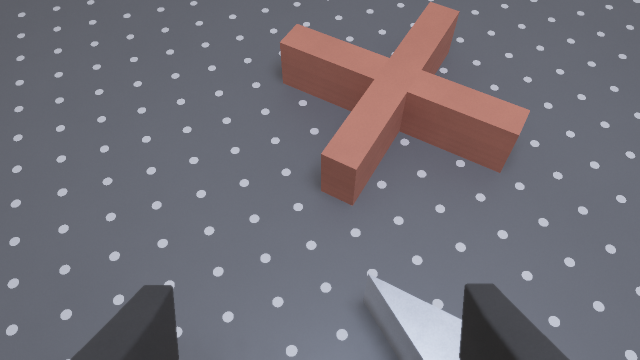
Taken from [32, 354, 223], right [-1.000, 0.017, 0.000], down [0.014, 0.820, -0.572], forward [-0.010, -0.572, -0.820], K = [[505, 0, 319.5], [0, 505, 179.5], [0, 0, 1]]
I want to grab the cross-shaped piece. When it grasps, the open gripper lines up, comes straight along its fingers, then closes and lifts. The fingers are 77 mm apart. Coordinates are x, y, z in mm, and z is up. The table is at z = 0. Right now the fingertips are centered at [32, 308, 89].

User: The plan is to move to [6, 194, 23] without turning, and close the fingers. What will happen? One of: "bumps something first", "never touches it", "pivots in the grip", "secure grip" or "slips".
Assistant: secure grip

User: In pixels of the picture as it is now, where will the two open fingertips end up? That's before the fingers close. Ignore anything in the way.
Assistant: [289, 146] and [441, 146]
